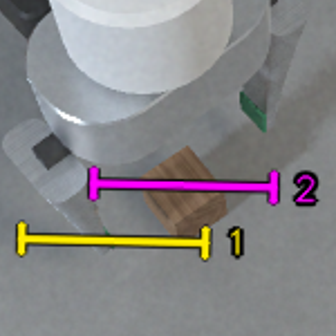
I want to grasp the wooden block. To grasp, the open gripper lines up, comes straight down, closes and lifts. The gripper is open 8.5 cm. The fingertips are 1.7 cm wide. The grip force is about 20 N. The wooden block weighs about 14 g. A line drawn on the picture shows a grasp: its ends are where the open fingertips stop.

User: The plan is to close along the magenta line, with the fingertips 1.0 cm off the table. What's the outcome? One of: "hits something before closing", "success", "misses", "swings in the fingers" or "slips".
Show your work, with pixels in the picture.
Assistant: Open fingertips: (93, 183) and (273, 187)
Way in: clear.
The fingers overlap it by 1.8 cm from their tips.
Width at the pads: 3.7 cm
Once gripped, the pads press on it about 10° from head-on.
Weight: about 14 g
Center of mass: (184, 196), 0.7 cm horizontally from the middle of where it's gripped
The pads can hold that.
Answer: success
